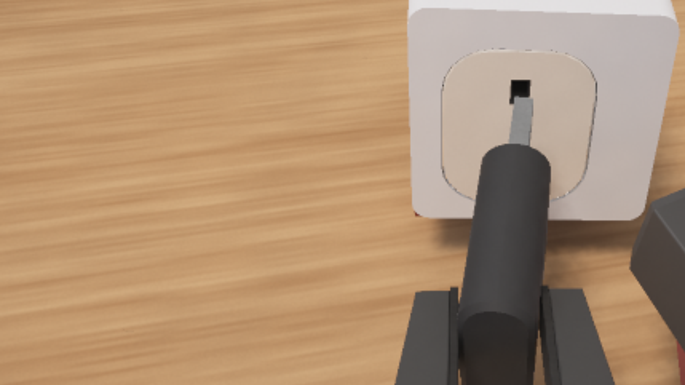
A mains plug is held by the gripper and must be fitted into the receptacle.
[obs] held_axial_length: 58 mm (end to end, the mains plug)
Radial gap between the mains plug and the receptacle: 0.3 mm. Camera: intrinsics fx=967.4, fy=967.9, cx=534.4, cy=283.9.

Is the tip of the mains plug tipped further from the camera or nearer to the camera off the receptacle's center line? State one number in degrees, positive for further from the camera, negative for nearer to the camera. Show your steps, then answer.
If it were straight, the mains plug would be seen about 38° from end-on
It's seen about 46° from end-on
Its tail end leans 46 - 38 = 8° further from the camera, so its tip points nearer to the camera
=> -8

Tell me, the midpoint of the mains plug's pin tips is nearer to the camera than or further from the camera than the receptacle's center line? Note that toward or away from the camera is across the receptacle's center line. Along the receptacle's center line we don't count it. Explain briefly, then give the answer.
Tip at (523, 143), receptacle at (517, 131)
Gap along the axis ≈ 12.2 mm
Pushed straight in, it lands at (520, 110)
Its miss has a component of 20.5 px nearer to the camera
Scale that way ≈ 3.5 px/mm
Offset = 20.5 / 3.5 = 5.9 mm
=> nearer

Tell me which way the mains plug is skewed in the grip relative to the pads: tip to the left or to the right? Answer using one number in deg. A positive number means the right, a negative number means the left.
8

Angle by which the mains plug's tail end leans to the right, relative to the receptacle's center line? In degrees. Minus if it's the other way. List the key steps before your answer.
Tip at (523, 143)
50 mm back along its center line: (500, 330)
If it were straight, that would be at (535, 308)
The difference has a component of 37.9 px to the left
At about 5.29 px/mm, that's 37.9 / 5.29 = 7.2 mm
Its tail end leans asin(7.2 / 50) = 8° that way, so its tip points to the right
=> -8

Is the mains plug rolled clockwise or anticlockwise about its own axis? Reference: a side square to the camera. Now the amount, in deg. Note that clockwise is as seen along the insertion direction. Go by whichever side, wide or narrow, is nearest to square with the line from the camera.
anticlockwise, 4°
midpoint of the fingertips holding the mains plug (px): (499, 307)
